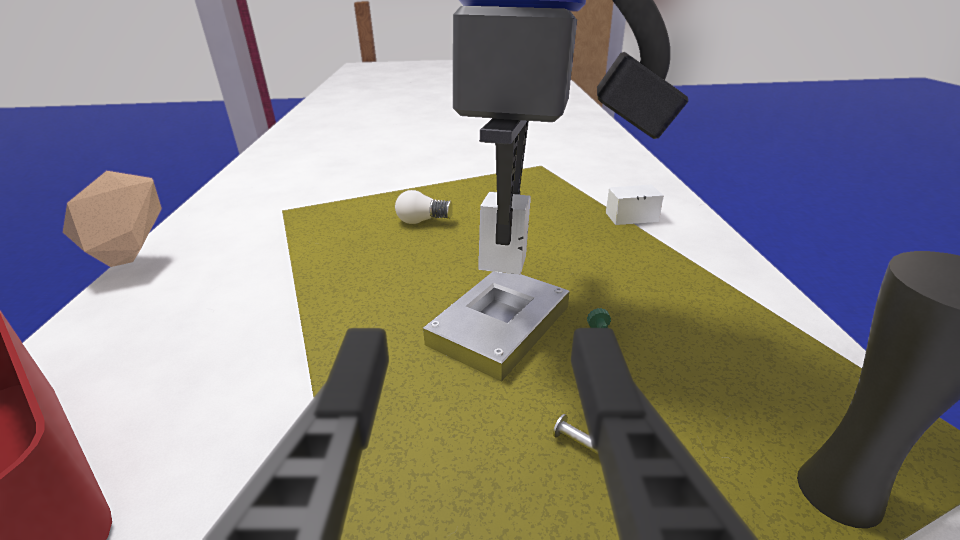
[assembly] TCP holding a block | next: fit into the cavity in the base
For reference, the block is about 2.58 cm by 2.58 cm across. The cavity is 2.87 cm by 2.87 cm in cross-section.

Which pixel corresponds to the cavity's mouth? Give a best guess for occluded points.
(500, 301)

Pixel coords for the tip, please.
(502, 263)

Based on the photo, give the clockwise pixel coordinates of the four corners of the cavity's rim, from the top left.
(469, 305), (494, 284), (530, 298), (507, 320)

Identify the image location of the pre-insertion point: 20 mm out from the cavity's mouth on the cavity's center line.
(500, 275)

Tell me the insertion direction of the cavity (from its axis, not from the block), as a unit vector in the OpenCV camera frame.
[0.02, 0.85, 0.53]

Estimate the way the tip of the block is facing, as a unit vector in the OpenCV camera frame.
[-0.03, 0.89, 0.46]

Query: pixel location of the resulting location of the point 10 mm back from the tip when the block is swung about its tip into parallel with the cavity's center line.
(502, 249)

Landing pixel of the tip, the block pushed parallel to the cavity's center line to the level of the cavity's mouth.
(502, 299)

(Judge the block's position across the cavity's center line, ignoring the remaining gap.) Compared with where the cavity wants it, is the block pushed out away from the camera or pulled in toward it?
Pushed out

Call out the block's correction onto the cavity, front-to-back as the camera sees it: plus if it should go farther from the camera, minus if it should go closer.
-3 mm

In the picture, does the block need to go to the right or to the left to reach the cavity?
It needs to go to the left.

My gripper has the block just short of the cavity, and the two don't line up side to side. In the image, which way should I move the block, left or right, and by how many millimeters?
Left, 1 mm

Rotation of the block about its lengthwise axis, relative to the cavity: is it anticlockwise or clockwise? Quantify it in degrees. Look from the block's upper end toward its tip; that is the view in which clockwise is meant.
Anticlockwise, 23 deg

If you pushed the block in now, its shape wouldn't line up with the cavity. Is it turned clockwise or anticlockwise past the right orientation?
It's turned anticlockwise past it.

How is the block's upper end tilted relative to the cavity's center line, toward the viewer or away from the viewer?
Away

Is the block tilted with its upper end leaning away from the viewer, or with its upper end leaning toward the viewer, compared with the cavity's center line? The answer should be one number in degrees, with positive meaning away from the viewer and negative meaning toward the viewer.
5
